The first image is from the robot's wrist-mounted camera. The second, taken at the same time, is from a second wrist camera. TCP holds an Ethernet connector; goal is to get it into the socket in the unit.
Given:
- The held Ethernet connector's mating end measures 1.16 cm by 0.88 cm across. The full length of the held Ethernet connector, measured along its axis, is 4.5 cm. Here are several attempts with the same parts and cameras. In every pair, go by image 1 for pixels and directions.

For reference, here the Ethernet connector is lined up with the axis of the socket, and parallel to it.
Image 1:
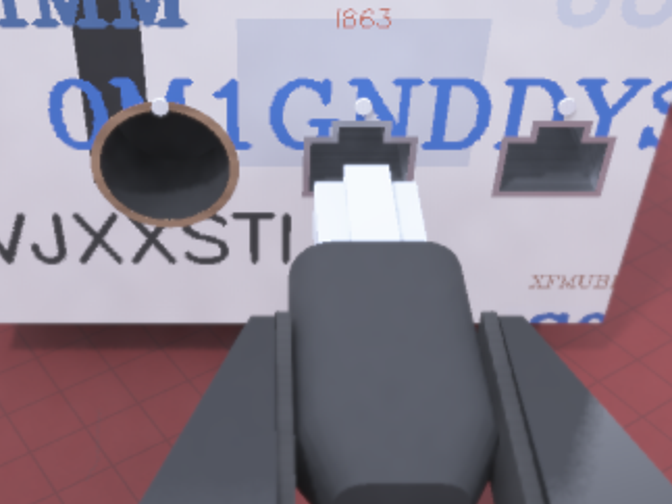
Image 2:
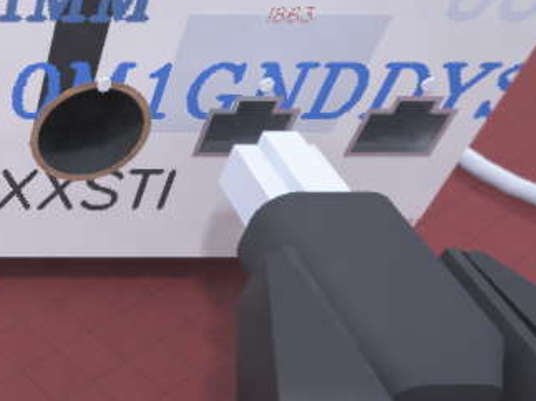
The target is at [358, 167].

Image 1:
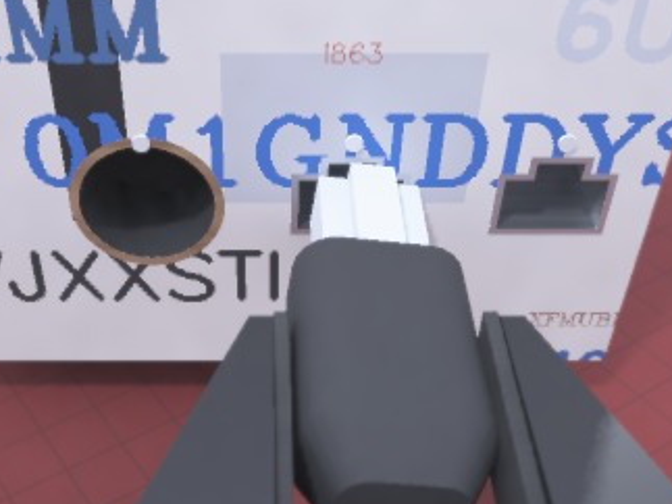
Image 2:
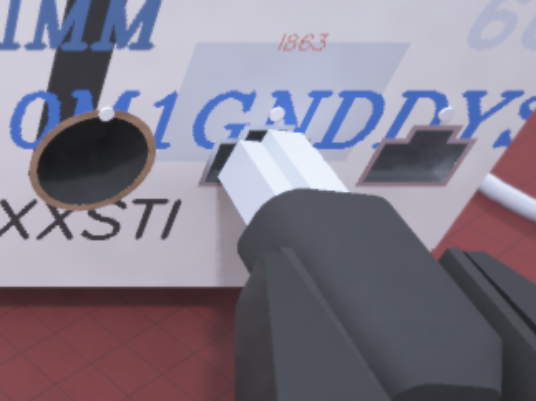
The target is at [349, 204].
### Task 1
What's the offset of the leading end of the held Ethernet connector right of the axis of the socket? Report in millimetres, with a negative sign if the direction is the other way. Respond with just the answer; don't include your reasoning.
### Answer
1.6

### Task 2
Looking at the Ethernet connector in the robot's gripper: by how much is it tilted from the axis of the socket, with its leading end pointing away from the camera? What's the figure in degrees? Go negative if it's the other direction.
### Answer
0.0

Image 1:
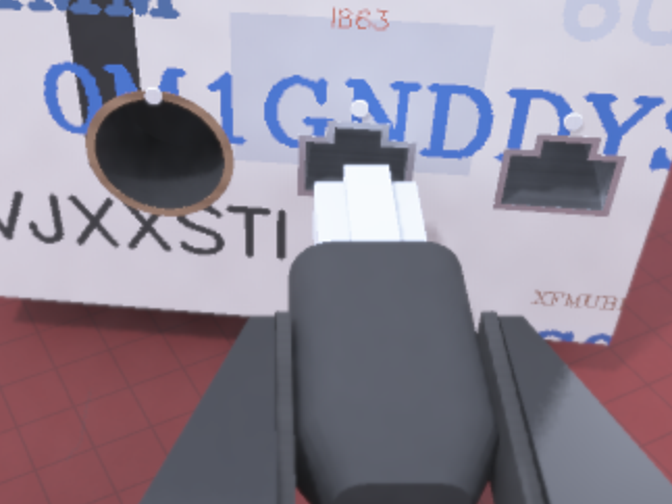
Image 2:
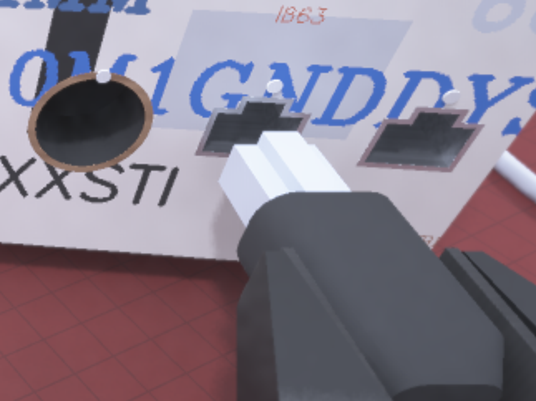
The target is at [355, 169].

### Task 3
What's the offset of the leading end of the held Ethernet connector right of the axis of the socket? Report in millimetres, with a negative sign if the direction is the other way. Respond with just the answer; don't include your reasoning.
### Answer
1.3

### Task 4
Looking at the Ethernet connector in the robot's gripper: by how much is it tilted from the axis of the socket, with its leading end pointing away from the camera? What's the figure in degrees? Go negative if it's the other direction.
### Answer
2.0

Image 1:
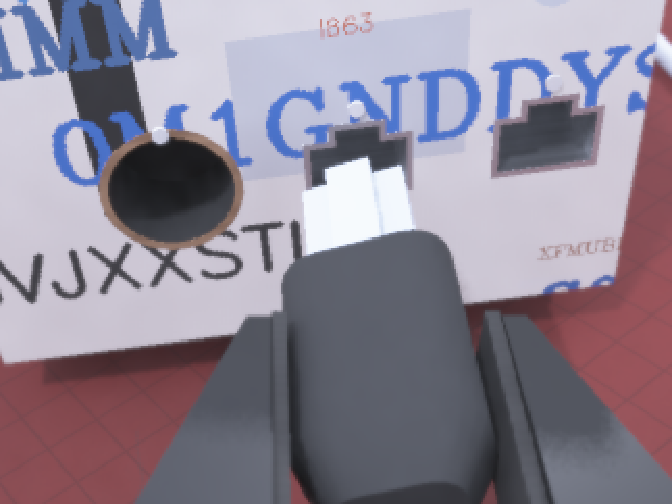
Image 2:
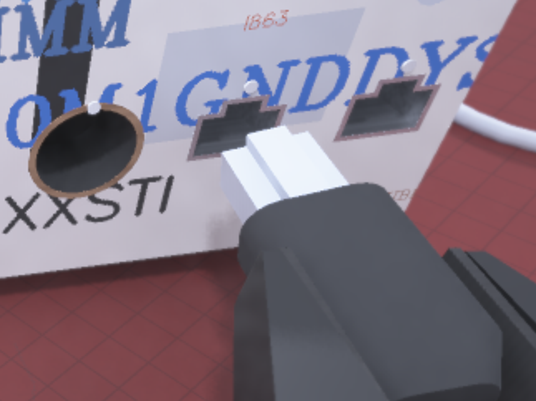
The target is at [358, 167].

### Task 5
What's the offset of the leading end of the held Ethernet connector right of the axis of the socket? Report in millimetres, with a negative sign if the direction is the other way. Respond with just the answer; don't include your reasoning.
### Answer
-1.1

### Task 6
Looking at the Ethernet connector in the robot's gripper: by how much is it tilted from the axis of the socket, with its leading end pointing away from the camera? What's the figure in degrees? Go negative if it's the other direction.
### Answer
-0.3

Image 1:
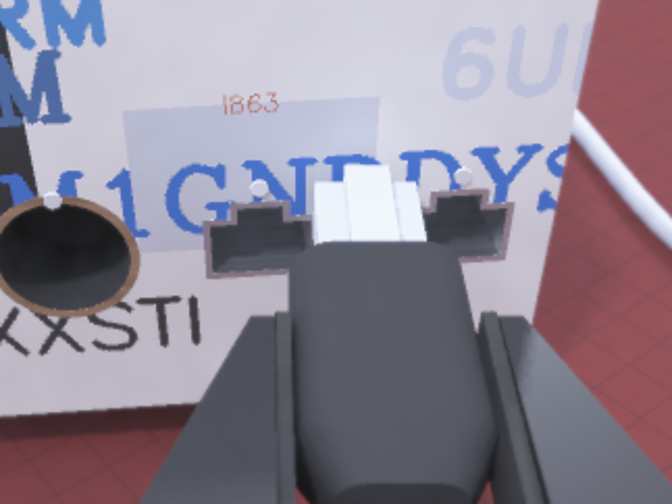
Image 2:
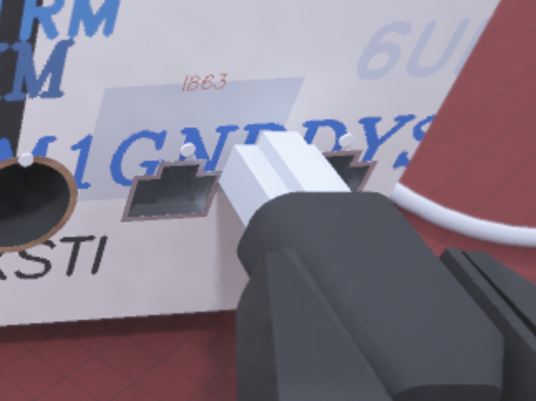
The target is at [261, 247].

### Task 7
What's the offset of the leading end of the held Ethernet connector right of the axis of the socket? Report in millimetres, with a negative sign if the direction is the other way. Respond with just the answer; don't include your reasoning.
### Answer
12.9

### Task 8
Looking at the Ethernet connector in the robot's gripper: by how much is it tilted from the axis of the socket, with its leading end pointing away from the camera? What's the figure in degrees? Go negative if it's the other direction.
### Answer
-1.0

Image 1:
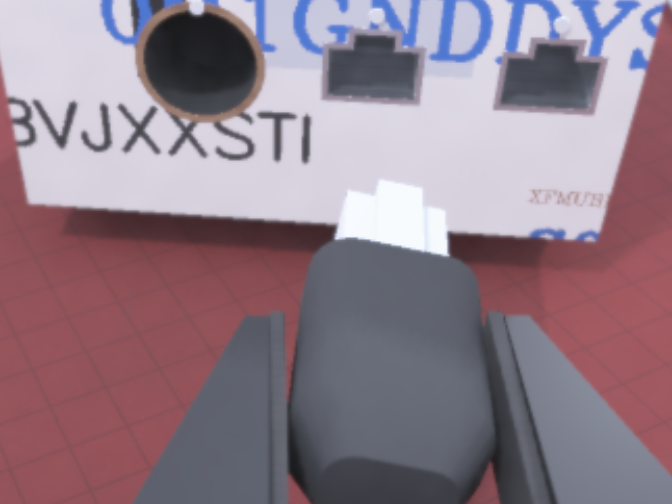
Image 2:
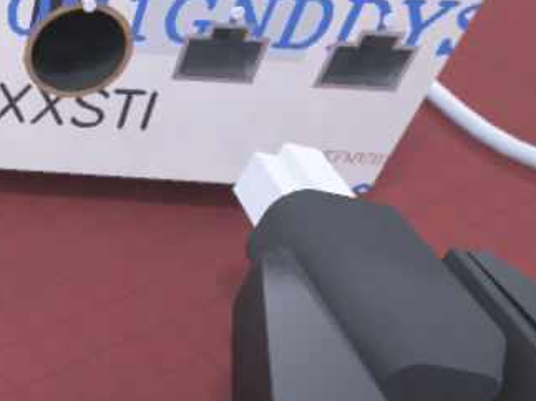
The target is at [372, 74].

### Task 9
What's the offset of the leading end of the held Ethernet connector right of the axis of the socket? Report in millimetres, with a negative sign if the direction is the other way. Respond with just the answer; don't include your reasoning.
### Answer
3.1

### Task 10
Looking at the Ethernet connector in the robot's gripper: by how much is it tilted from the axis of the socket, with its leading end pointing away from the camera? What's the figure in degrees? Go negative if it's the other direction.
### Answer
5.9
